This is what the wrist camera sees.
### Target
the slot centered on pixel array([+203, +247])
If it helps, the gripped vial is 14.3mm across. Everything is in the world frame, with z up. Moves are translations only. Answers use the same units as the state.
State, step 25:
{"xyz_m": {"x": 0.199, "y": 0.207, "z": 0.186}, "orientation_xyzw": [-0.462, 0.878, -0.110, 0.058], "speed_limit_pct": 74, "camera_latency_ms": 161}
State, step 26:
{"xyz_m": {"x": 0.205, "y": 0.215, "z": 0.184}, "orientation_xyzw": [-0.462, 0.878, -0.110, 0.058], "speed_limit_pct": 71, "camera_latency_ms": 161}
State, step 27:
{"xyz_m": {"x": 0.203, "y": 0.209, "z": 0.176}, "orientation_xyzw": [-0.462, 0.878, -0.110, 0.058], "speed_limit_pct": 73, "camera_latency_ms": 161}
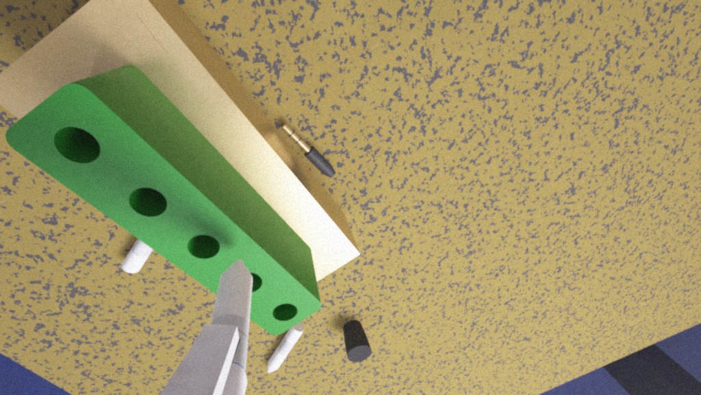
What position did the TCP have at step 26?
{"x": 0.205, "y": 0.215, "z": 0.184}
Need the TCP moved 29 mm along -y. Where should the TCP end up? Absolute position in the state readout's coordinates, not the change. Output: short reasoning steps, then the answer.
Now at {"x": 0.203, "y": 0.209, "z": 0.176}
Move by {"x": 0.000, "y": -0.029, "z": 0.000}
x: 0.203 + 0.000 = 0.203
y: 0.209 - 0.029 = 0.180
z: 0.176 + 0.000 = 0.176
Answer: {"x": 0.203, "y": 0.180, "z": 0.176}
